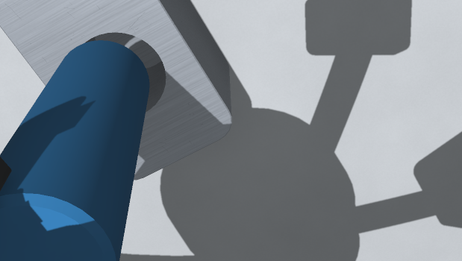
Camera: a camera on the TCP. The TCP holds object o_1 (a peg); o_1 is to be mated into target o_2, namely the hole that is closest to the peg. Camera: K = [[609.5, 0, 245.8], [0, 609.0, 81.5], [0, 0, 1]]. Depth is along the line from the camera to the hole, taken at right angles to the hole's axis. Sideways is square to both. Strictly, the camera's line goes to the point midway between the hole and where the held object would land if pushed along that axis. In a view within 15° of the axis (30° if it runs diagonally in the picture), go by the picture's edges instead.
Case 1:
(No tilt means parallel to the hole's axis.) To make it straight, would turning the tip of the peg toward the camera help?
Yes

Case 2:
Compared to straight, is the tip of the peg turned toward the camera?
No

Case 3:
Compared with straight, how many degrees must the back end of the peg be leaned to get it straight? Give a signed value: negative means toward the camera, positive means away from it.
+6°

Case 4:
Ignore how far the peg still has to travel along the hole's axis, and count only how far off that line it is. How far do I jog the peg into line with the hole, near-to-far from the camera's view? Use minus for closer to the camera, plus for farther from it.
+1.1 mm

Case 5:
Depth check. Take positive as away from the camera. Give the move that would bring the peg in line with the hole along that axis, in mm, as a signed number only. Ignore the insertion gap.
+1.1

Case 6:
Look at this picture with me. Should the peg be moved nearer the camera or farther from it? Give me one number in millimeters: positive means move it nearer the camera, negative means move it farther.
-1.1 mm

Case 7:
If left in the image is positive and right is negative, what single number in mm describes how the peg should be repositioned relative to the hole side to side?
-4.0 mm
